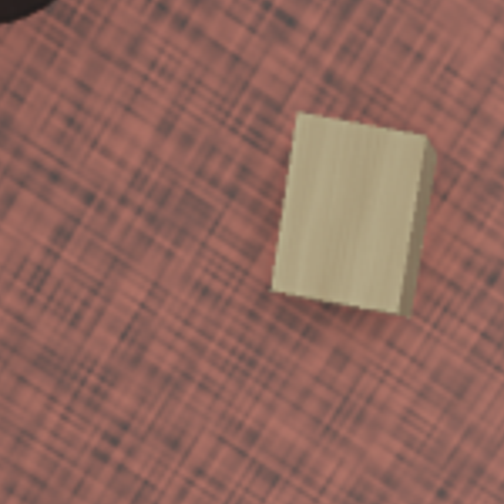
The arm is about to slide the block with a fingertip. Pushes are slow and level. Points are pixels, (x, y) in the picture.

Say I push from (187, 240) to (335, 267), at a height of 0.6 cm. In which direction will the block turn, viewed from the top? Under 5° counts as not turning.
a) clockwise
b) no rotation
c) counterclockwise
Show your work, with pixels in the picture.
In the picture, it goes mostly right.
The center of mass is at (357, 220). Projected to the push's height, it's at (361, 223).
The push's line passes below the center of mass.
Pushing right, below the center of mass, turns it counterclockwise.
Answer: c
